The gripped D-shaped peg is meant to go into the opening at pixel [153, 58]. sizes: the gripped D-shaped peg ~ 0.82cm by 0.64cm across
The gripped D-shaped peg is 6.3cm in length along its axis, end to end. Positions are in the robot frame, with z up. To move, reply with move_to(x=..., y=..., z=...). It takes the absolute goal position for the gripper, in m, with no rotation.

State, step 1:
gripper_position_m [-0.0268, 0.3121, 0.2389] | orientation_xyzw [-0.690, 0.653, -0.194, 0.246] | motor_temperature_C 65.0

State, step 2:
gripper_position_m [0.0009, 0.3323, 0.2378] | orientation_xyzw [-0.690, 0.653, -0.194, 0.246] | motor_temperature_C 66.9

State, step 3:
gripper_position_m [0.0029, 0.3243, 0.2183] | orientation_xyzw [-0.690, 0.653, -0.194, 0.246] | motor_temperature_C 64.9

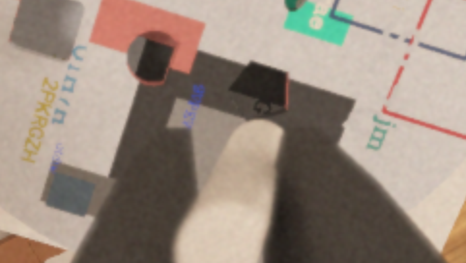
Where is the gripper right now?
[0.0029, 0.3243, 0.2183]
